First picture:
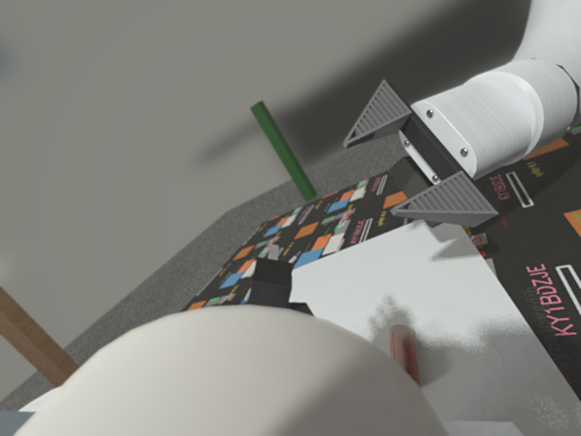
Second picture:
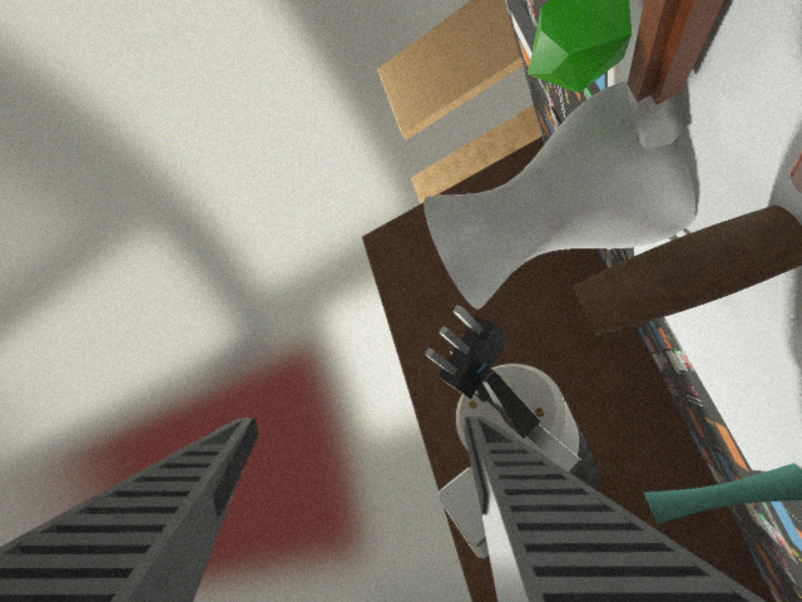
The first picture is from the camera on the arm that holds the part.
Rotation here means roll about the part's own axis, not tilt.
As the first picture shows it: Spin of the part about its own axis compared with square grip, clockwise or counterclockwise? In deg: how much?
8.7° clockwise
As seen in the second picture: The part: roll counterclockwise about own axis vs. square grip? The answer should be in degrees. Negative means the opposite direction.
8.7
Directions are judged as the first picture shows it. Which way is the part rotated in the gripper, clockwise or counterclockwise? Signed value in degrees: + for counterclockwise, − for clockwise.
-8.7
